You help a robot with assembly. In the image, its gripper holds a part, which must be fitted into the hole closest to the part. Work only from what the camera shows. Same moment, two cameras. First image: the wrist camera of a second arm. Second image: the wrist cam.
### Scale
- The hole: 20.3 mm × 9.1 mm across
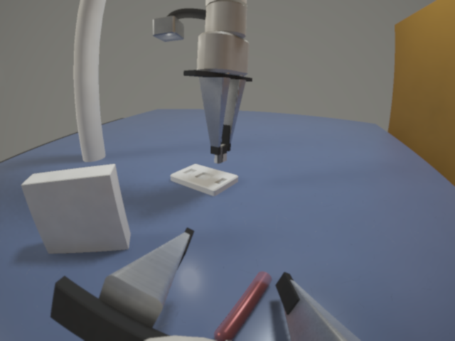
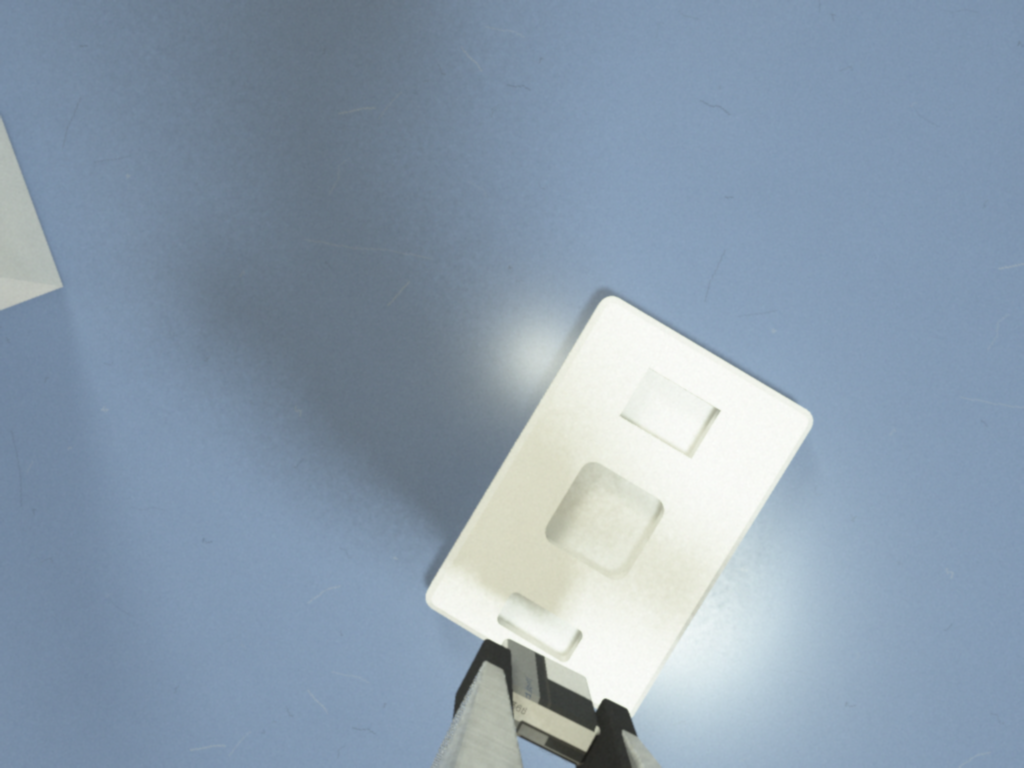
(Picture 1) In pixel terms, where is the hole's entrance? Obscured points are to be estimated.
(220, 180)
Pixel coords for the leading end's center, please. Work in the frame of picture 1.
(220, 162)
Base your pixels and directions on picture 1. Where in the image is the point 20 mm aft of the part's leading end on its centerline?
(221, 147)
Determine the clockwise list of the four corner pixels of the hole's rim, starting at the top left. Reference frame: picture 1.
(213, 182), (222, 177), (227, 179), (219, 184)
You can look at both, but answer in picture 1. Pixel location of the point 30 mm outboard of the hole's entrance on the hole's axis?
(220, 160)
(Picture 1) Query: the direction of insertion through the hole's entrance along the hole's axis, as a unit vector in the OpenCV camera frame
[0.00, 0.93, 0.38]
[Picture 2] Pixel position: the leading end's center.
(538, 672)
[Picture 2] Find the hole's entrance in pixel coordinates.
(539, 627)
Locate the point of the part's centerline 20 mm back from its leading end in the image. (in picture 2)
(543, 719)
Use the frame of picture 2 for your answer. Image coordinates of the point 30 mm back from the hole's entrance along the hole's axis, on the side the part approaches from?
(539, 676)
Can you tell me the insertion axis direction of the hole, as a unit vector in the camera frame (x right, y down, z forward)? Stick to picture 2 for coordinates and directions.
[0.04, -0.02, 1.00]
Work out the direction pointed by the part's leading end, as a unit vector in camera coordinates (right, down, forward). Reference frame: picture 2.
[-0.01, -0.06, 1.00]
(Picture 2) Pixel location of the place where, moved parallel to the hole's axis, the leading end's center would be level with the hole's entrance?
(538, 627)
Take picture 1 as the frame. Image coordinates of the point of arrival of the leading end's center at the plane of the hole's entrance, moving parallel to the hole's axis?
(220, 180)
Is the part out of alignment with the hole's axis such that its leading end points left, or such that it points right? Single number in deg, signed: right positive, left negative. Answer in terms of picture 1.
-3
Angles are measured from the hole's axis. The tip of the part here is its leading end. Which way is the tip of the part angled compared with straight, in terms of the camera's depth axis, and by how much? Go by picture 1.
Toward the camera, 3°
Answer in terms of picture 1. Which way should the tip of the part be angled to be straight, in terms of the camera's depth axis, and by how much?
Away from the camera, 3°
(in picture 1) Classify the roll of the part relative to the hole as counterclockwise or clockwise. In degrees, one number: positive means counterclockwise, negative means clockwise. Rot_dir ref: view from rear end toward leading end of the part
3
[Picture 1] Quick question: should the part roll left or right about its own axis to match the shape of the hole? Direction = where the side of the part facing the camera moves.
left
